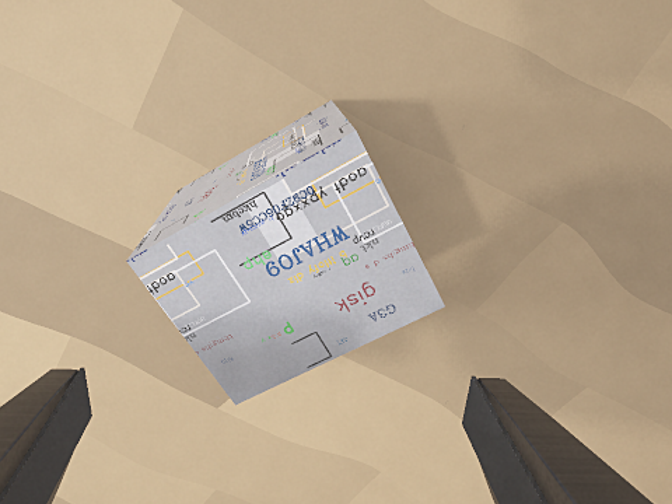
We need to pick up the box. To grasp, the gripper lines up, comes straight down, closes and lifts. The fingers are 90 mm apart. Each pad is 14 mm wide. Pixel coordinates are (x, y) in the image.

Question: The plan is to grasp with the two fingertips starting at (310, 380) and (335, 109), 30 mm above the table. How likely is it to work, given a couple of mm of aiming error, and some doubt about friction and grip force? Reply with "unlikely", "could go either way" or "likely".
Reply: could go either way
